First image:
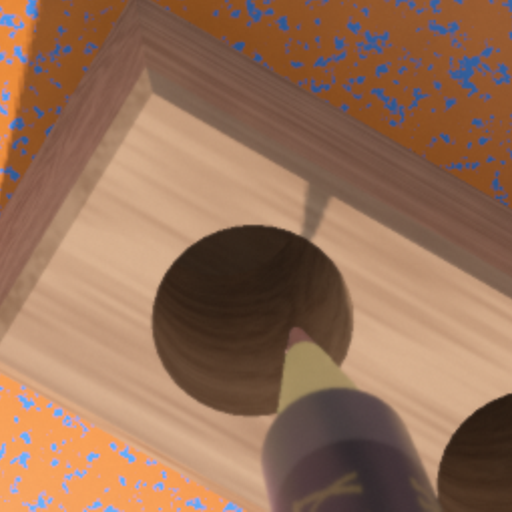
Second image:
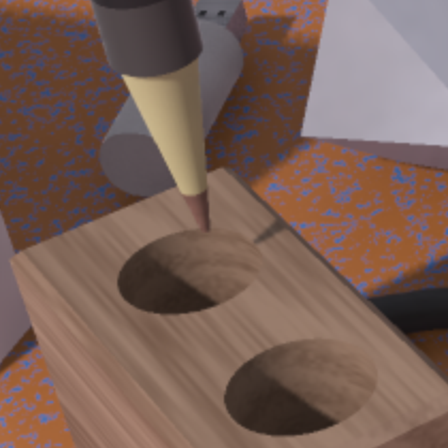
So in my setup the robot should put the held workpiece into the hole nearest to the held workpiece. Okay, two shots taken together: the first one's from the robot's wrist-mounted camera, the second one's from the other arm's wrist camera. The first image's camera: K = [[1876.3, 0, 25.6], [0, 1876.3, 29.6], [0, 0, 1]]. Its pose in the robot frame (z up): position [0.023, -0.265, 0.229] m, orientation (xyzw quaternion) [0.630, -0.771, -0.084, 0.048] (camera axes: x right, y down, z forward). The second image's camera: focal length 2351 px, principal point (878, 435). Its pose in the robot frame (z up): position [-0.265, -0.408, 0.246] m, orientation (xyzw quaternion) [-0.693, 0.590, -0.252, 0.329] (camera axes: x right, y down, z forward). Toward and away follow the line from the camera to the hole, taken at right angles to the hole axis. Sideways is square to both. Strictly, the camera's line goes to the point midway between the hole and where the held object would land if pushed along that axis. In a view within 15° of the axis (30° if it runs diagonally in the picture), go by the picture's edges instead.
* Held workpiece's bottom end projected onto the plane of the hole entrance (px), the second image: (216, 269)
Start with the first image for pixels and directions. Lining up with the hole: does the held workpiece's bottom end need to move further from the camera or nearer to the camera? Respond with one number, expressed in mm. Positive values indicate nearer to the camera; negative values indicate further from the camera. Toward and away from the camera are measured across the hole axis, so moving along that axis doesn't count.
-0.3
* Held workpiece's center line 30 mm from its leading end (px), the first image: (342, 475)
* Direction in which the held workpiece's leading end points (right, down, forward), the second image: [0.04, 0.75, 0.66]
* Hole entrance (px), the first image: (252, 321)
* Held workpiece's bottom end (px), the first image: (296, 333)
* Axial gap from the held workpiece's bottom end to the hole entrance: 6.4 mm
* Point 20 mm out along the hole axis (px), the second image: (153, 143)
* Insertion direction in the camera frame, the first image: [0.03, -0.19, 0.98]
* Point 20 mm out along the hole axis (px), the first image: (273, 404)
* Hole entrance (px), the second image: (190, 270)
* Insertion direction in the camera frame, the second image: [0.04, 0.75, 0.66]
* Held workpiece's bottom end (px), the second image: (205, 230)
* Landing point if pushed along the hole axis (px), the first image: (288, 309)
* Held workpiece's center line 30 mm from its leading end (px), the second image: (150, 30)
